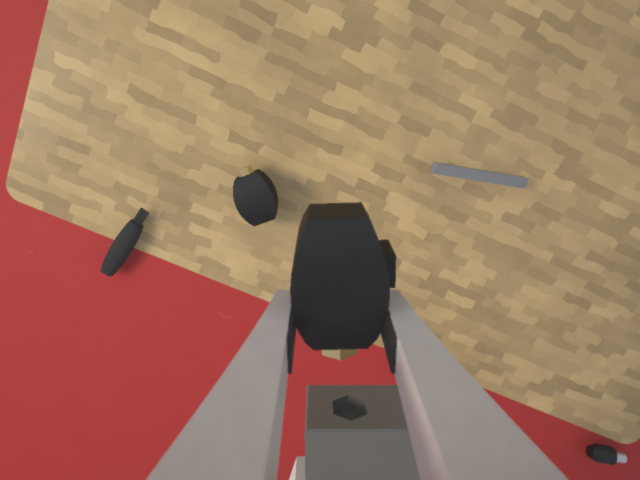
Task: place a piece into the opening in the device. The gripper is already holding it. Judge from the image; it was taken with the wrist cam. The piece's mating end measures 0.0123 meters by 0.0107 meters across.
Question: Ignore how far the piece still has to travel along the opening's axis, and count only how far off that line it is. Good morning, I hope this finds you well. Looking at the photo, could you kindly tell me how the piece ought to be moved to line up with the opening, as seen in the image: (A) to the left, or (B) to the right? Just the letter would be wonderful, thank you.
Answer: B

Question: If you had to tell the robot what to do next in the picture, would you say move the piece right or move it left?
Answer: I'd say move it right.

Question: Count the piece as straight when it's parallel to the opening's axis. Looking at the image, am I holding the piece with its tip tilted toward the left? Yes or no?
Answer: No

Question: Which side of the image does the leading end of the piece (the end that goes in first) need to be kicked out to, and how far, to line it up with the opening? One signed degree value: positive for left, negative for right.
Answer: 2°
